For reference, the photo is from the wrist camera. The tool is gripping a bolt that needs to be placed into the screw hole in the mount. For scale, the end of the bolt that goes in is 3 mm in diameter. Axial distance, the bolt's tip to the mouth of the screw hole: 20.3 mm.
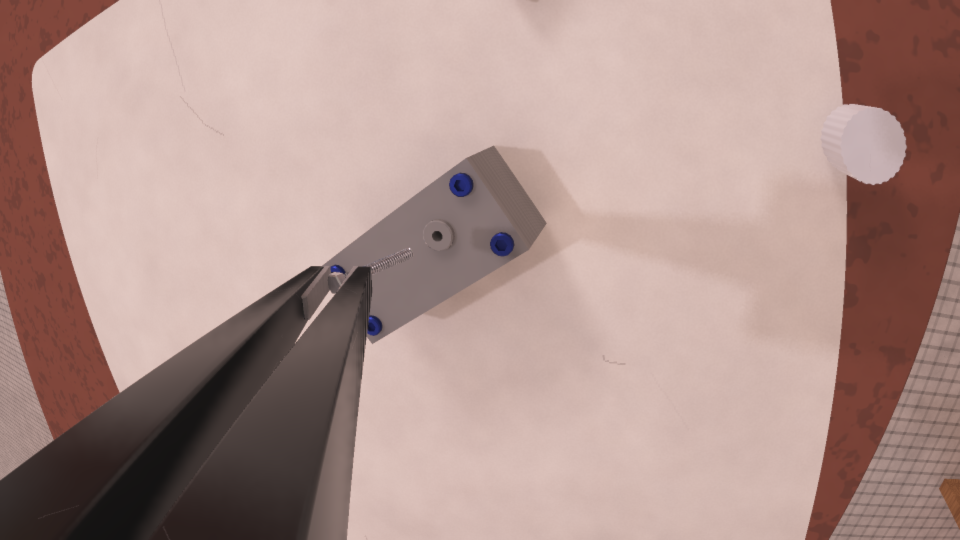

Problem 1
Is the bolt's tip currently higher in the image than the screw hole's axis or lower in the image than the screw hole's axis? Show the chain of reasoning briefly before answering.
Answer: Tip at (409, 253), screw hole at (437, 236)
Gap along the axis ≈ 20.3 mm
Pushed straight in, it lands at (437, 232)
Its miss has a component of 4.2 px toward the top of the picture
Scale that way ≈ 3.26 px/mm
Offset = 4.2 / 3.26 = 1.3 mm
So: higher
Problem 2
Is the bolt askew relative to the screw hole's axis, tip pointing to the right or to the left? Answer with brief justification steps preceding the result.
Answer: Tip at (409, 253)
20 mm back along its center line: (355, 275)
If it were straight, that would be at (374, 279)
The difference has a component of 21.5 px to the left
At about 3.81 px/mm, that's 21.5 / 3.81 = 5.6 mm
Its rear end leans asin(5.6 / 20) = 16° that way, so its tip points to the right
So: right
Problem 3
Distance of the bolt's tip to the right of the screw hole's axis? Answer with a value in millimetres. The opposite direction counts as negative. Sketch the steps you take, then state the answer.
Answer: Tip at (409, 253), screw hole at (437, 236)
Gap along the axis ≈ 20.3 mm
Pushed straight in, it lands at (437, 232)
Its miss has a component of 0.1 px to the left
Scale that way ≈ 3.19 px/mm
Offset = 0.1 / 3.19 = 0.0 mm
So: 0.0
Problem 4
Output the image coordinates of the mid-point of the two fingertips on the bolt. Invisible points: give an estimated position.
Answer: (342, 276)
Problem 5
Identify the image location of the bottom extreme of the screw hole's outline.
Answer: (437, 241)
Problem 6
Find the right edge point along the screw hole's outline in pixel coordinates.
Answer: (442, 236)
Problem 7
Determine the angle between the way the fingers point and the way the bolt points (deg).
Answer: 32 deg
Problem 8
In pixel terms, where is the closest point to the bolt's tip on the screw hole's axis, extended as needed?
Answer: (409, 257)
